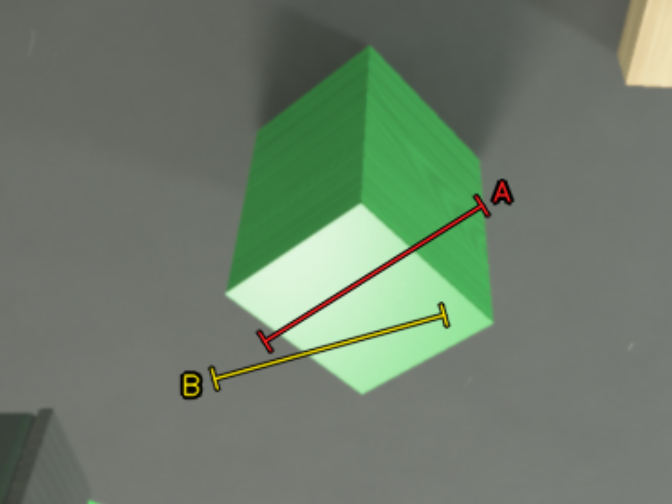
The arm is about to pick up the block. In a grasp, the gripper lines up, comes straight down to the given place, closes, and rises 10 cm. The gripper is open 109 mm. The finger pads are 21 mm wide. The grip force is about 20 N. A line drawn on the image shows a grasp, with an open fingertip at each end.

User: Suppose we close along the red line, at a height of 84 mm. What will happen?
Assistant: It's held firmly, and lifts cleanly.
